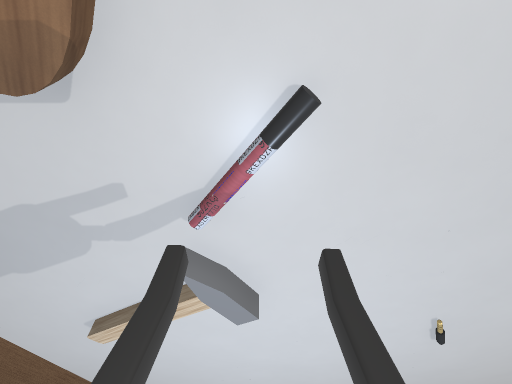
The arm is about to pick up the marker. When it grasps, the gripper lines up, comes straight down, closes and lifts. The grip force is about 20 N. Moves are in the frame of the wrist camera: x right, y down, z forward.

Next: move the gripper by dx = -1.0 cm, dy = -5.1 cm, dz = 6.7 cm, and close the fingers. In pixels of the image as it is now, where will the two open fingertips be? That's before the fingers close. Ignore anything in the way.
[197, 165] and [285, 167]

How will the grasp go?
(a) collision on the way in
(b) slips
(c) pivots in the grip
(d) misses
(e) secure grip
e

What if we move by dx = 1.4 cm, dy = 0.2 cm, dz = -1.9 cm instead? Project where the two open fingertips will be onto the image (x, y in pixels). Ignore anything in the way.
[207, 271] and [363, 274]

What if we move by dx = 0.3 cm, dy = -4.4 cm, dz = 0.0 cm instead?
[192, 166] and [325, 170]
